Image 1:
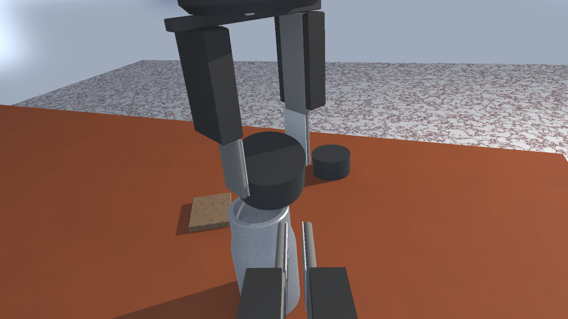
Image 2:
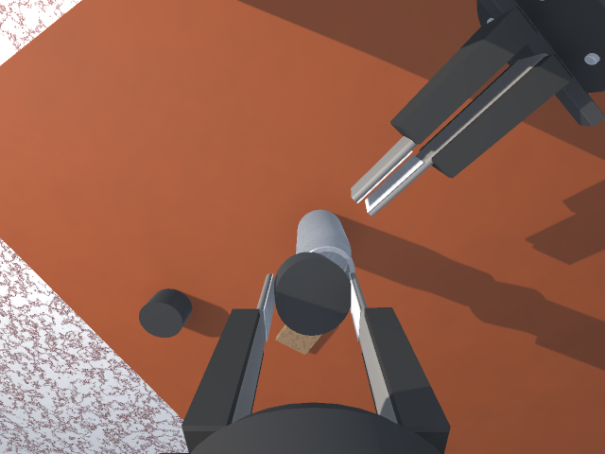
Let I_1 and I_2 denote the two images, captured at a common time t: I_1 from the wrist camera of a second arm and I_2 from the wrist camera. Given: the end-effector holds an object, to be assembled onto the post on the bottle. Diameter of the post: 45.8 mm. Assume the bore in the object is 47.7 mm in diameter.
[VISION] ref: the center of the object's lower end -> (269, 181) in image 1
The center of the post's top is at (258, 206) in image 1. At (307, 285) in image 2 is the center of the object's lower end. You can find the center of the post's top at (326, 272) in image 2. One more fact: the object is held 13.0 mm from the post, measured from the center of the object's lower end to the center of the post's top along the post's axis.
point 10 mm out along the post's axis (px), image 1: (256, 195)
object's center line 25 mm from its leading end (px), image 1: (268, 159)
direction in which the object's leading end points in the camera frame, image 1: [0.00, 0.67, 0.74]
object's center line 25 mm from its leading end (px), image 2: (313, 295)
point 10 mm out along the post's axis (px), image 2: (327, 279)
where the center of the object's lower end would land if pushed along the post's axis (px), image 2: (307, 276)
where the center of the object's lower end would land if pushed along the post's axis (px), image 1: (271, 195)

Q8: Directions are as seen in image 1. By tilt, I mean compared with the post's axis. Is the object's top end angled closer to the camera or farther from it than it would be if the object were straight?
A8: It's angled closer to the camera.

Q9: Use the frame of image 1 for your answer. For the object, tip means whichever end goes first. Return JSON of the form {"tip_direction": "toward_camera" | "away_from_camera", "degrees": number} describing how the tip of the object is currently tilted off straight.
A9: {"tip_direction": "away_from_camera", "degrees": 18.7}

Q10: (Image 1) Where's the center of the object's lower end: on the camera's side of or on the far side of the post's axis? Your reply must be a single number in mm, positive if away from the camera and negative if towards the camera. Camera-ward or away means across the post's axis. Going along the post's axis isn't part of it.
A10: 12

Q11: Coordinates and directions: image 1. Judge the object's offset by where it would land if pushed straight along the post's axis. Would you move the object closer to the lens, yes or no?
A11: Yes

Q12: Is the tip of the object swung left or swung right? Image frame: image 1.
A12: It's swung left.

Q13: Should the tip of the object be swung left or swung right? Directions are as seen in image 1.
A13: It should be swung right.

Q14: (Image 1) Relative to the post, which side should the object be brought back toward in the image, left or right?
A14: Left

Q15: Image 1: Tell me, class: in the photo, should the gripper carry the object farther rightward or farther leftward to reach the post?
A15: It should carry it farther leftward.

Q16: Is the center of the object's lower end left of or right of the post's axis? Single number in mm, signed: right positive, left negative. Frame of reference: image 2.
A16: -16

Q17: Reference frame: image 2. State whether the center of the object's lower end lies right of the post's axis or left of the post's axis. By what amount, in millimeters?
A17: left, 16 mm
